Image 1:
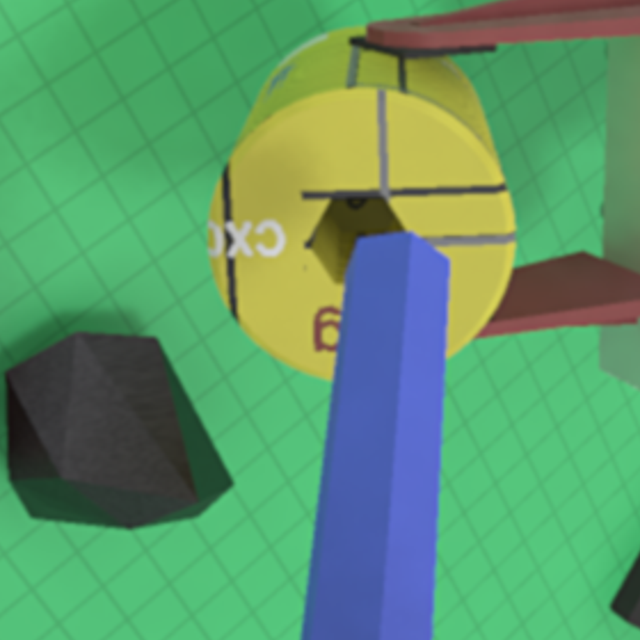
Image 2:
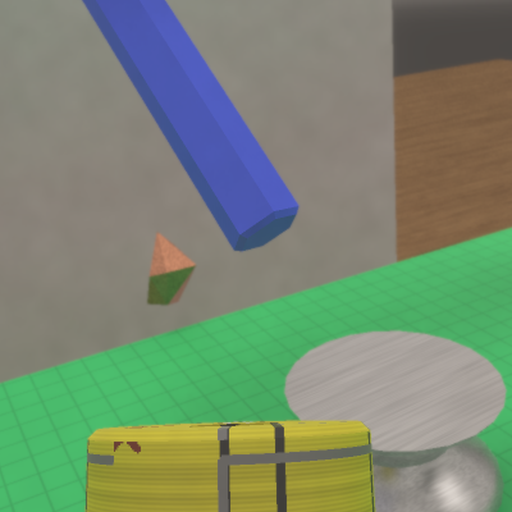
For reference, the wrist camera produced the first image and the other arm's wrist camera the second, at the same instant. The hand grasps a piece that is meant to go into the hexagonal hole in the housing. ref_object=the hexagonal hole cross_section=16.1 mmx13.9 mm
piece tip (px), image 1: [398, 261]
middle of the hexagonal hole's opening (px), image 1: [359, 240]
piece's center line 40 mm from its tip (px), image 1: [373, 542]
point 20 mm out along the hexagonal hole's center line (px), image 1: [356, 284]
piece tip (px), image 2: [269, 232]
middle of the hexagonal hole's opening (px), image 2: [231, 424]
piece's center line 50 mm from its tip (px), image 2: [136, 21]
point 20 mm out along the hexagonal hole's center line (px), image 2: [229, 307]
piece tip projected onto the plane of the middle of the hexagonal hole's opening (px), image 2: [274, 424]
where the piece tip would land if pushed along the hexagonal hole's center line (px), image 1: [396, 193]
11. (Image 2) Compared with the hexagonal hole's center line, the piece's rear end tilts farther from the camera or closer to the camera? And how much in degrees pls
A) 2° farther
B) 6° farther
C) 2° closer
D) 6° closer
B
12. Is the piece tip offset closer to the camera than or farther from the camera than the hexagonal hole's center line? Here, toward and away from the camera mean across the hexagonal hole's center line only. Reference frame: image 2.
closer
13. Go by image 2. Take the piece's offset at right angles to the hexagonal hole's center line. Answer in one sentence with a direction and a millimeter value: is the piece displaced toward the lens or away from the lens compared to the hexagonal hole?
It is displaced 6 mm toward the lens.
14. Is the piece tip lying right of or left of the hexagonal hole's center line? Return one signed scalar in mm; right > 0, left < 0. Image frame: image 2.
7
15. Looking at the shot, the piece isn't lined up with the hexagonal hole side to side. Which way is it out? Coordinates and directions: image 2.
Right
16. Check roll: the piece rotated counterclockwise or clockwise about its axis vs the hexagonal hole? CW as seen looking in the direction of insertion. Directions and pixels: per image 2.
counterclockwise
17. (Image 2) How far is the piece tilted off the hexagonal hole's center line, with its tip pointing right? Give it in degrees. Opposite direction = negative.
29
